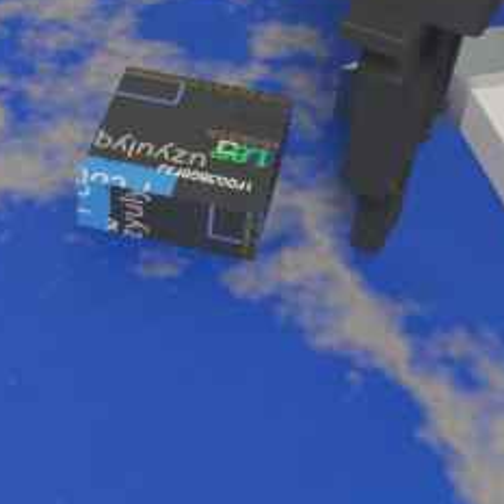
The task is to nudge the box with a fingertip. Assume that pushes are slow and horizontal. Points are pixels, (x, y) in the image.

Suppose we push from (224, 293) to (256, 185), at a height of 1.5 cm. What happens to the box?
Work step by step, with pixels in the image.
In the image, it goes mostly up.
The center of mass is at (187, 159). Projected to the push's height, it's at (187, 153).
The push's line passes right of the center of mass.
Pushing up, right of the center of mass, turns it counterclockwise.
Answer: It slides, and turns counterclockwise by about 30° (seen from above).
